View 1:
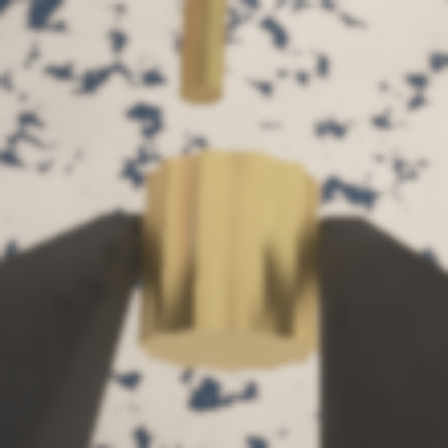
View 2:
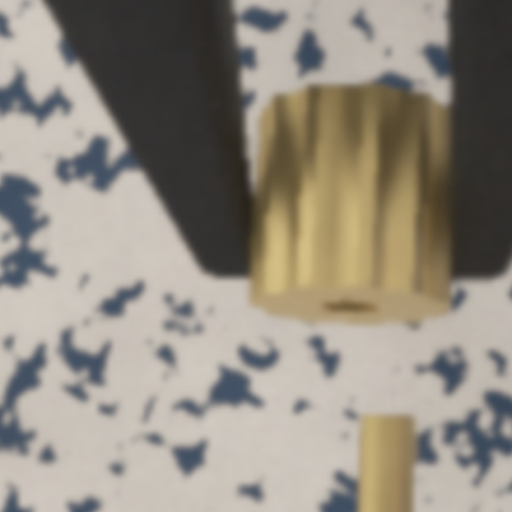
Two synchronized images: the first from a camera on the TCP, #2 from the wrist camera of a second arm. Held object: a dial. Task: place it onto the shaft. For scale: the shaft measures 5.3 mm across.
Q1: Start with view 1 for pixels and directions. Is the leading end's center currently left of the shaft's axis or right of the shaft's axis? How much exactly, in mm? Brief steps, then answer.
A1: Leading end at (232, 181), shaft at (201, 95)
Gap along the axis ≈ 10.5 mm
Pushed straight on, it lands at (234, 96)
Its miss has a component of 33.4 px right
Scale that way ≈ 8.73 px/mm
Offset = 33.4 / 8.73 = 3.8 mm
So: right, 3.8 mm

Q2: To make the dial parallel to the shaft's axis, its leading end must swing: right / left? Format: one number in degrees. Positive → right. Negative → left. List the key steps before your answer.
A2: Leading end at (232, 181)
10 mm back along its center line: (229, 267)
If it were straight, that would be at (230, 266)
The difference has a component of 1.1 px left
At about 9.17 px/mm, that's 1.1 / 9.17 = 0.1 mm
Its tail end leans asin(0.1 / 10) = 1° that way, so its leading end points right
So: -1
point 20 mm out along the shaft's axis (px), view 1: (195, 260)
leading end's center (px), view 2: (350, 307)
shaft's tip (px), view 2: (387, 416)
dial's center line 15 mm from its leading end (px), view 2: (357, 157)
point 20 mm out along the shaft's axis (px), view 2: (392, 210)
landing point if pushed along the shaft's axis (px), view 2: (348, 416)
